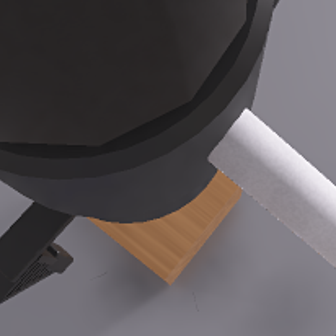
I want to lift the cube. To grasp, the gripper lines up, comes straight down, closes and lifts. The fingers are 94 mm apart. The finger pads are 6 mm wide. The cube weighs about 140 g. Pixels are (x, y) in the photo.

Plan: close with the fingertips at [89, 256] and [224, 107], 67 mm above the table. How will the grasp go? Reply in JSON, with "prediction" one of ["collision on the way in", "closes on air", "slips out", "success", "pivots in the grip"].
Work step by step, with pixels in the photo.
Way in: clear.
Between the pads: nothing. They close 5 mm short of it.
Answer: {"prediction": "closes on air"}
